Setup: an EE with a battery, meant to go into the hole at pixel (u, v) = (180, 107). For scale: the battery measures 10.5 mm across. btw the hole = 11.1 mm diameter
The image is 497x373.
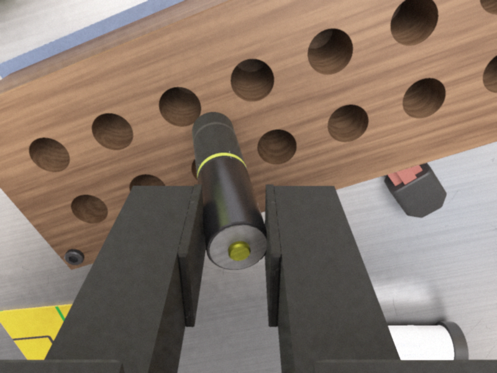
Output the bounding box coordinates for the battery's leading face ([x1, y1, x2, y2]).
[192, 112, 232, 148]
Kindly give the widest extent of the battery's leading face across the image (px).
40 px
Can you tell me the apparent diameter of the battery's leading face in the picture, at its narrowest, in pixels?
36 px
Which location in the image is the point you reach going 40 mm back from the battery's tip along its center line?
(235, 232)
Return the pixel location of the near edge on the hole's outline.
(184, 87)
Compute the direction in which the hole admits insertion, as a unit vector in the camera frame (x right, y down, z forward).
[-0.01, -0.56, 0.83]
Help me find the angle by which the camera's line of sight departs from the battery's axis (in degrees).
26°
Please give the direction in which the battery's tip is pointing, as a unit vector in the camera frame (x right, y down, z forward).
[-0.17, -0.56, 0.81]
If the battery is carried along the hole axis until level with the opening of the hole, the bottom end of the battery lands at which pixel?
(214, 118)
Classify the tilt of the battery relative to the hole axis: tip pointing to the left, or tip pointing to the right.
Left
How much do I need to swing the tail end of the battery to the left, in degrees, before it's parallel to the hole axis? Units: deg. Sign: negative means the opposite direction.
9
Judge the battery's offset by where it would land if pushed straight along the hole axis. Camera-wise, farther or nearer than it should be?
Farther
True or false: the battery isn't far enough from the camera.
False
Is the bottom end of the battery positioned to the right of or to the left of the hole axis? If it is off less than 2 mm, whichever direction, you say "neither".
Right
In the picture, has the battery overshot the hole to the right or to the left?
It has overshot to the right.
